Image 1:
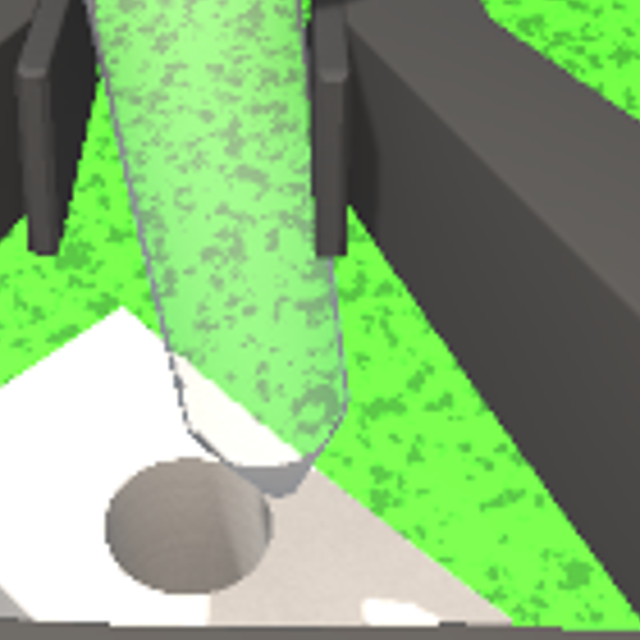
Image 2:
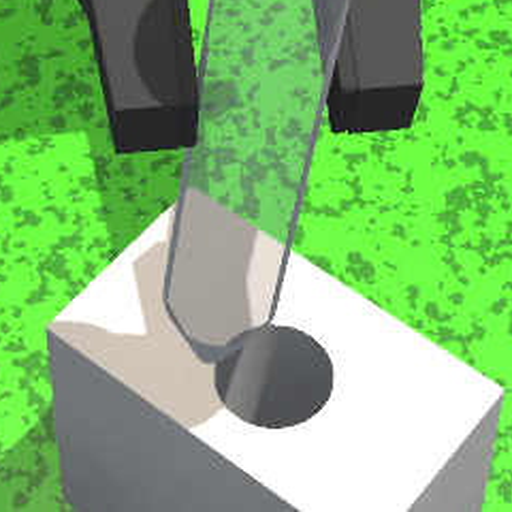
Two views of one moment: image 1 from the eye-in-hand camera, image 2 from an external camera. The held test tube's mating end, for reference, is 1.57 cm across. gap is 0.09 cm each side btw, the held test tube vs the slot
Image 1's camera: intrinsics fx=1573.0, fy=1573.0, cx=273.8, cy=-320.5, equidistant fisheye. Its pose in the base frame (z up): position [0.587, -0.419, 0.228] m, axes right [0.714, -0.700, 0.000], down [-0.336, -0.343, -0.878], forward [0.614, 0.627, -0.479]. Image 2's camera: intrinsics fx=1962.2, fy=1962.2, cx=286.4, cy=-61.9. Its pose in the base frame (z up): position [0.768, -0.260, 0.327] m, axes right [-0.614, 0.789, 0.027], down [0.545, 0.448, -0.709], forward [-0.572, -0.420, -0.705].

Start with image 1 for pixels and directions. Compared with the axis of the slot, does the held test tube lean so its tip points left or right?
Right

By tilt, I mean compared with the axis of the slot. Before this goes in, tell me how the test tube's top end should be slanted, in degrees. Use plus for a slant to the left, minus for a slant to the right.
-6°

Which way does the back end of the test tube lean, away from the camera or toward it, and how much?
Away from the camera, 2 degrees.

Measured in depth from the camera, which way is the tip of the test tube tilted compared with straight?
Toward the camera
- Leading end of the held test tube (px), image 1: (279, 482)
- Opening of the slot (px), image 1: (187, 524)
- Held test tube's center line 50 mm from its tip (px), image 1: (215, 125)
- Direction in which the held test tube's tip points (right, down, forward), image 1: [0.10, 0.89, 0.44]
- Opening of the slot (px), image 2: (274, 375)
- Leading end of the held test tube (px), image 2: (209, 352)
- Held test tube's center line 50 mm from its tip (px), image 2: (252, 133)
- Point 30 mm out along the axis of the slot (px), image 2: (279, 251)
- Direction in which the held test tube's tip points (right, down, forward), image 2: [-0.13, 0.69, 0.71]
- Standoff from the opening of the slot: 8 mm
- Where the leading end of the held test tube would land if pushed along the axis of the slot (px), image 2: (209, 384)
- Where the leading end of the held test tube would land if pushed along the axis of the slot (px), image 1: (279, 522)
